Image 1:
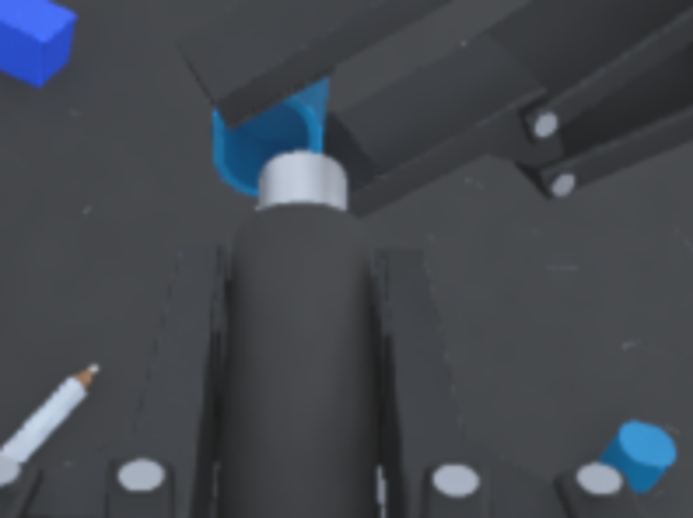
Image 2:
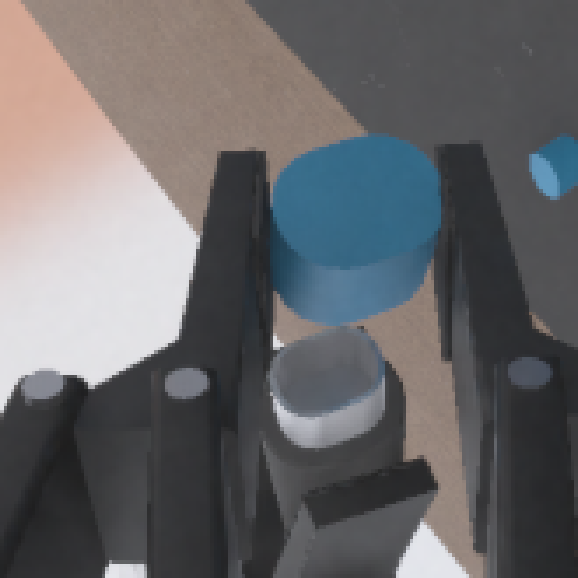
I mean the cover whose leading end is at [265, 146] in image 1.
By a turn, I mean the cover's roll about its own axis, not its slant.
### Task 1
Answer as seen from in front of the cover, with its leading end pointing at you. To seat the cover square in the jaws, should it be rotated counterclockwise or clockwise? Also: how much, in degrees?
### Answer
21° counterclockwise

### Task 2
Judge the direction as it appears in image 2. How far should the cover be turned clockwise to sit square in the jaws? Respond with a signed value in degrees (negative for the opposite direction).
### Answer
21

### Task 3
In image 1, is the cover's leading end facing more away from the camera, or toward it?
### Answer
Toward
